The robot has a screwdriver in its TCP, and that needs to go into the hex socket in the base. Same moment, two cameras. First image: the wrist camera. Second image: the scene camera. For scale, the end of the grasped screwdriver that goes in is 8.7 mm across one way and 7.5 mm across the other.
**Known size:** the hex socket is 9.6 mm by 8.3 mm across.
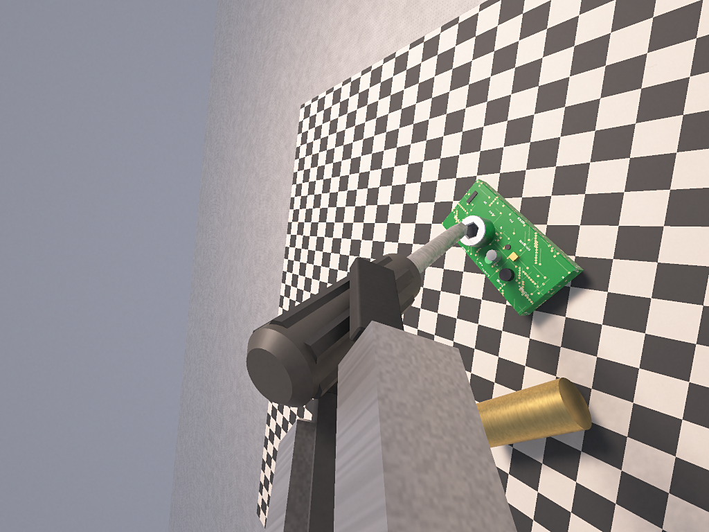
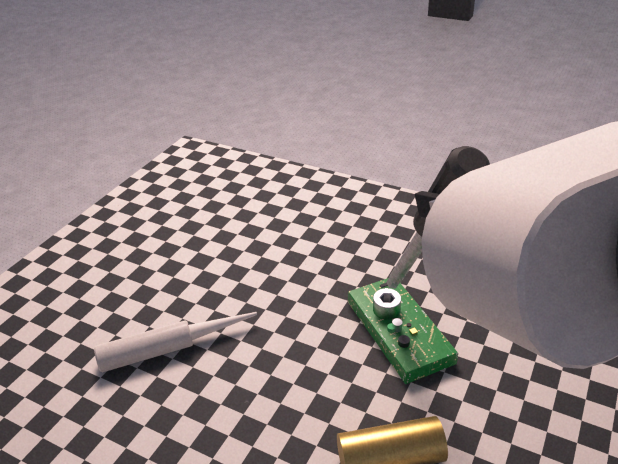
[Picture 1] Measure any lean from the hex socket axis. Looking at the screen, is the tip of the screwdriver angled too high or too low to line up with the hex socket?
Too high

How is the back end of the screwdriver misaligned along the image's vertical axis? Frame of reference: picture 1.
Tilted down

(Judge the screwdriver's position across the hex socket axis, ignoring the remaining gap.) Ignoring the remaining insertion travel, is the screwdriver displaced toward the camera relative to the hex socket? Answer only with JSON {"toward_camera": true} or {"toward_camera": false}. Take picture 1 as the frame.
{"toward_camera": true}

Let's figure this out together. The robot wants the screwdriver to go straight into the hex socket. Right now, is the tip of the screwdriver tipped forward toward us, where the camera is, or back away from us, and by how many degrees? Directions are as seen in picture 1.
Back away from us, 23 degrees.

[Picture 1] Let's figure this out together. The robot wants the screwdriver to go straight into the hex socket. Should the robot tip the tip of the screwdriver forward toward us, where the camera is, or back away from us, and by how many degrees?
Forward toward us, 23 degrees.

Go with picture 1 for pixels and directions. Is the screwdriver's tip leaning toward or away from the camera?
It's leaning away from the camera.
